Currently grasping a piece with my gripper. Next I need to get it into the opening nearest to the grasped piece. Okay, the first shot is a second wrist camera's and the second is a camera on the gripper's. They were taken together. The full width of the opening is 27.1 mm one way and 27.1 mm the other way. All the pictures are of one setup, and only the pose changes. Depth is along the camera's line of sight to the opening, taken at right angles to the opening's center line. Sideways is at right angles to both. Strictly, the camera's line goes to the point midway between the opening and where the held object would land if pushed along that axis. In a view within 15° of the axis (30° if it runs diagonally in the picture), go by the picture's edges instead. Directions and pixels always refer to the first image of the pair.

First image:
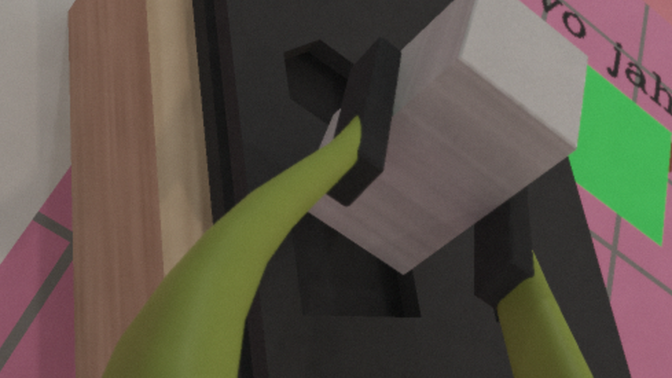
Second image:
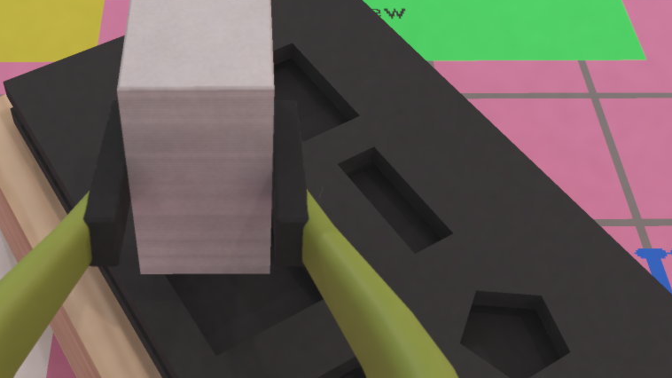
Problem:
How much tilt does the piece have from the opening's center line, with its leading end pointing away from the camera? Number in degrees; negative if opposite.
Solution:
-3
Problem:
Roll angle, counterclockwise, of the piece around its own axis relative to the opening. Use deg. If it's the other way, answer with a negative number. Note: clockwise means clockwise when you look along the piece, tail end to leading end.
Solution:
-30
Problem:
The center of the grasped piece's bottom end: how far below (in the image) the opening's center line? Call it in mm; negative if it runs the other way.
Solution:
-7
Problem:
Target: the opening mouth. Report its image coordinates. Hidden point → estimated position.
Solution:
[354, 250]

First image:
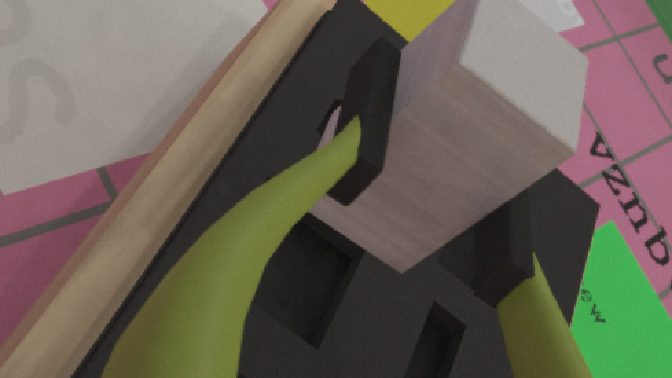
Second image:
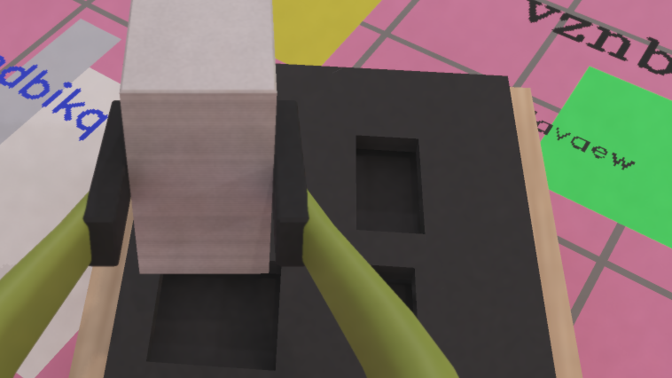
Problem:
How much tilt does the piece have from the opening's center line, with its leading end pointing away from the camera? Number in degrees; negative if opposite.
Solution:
-3
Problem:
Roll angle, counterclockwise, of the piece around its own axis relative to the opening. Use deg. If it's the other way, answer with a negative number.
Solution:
5
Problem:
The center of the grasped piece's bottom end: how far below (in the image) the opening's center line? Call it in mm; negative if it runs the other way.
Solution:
-2
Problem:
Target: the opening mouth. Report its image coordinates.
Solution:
[292, 260]

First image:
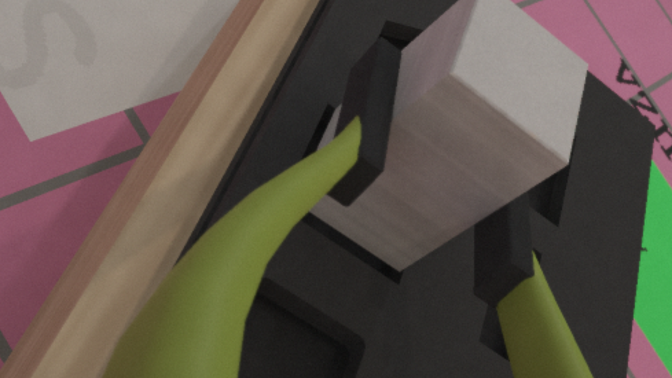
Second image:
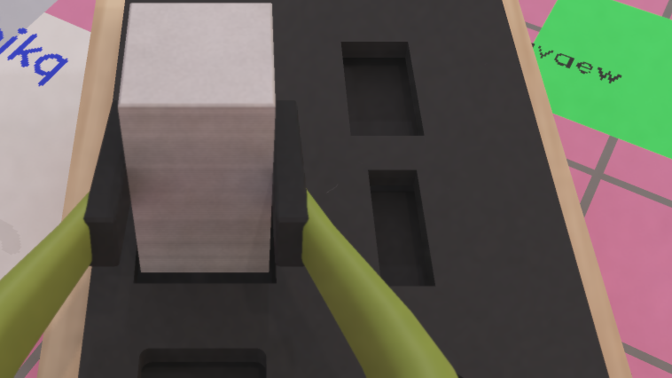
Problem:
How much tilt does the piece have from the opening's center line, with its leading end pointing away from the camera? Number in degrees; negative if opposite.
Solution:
0
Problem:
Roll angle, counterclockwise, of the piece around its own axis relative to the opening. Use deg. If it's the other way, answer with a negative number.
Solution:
0
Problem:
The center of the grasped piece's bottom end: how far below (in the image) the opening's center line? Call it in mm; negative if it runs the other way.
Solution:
0
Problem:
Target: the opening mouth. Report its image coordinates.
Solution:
[362, 191]

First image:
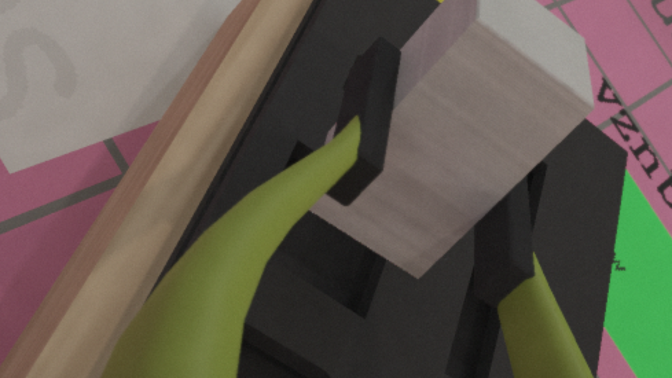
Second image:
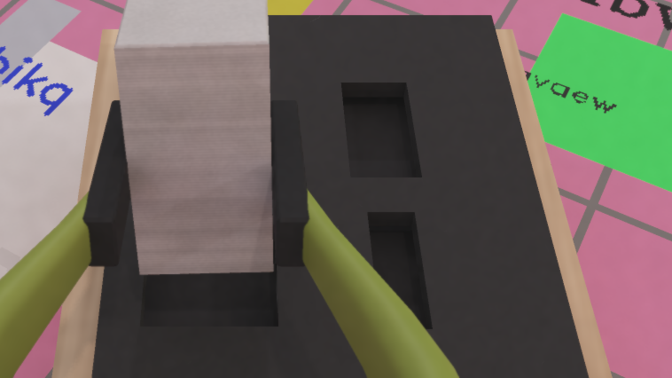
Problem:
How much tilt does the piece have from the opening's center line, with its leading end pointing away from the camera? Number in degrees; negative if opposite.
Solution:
-14
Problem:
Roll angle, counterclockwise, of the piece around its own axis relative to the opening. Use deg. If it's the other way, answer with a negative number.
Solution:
0
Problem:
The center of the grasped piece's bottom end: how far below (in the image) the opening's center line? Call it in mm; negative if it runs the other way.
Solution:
1
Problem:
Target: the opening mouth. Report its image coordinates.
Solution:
[330, 227]

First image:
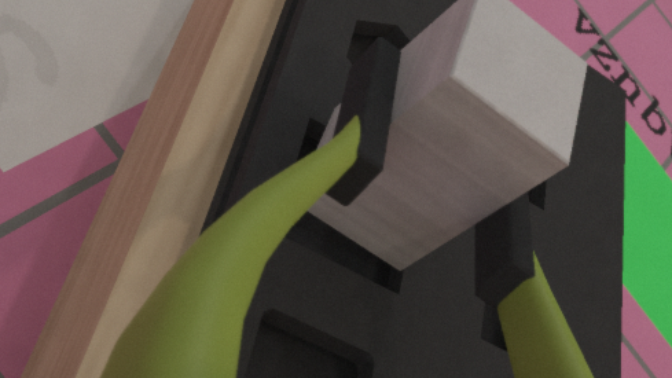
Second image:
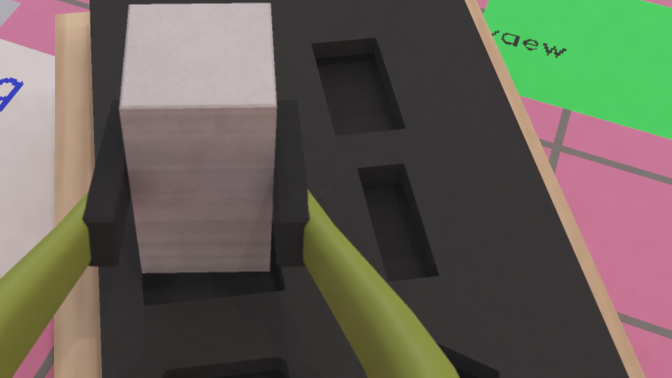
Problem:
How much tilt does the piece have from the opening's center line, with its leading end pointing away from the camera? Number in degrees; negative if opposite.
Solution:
0
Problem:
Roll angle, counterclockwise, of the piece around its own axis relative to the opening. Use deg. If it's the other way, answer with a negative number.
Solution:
-6
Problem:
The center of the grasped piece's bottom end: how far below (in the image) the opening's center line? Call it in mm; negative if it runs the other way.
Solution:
-1
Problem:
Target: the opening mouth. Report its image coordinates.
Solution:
[353, 204]
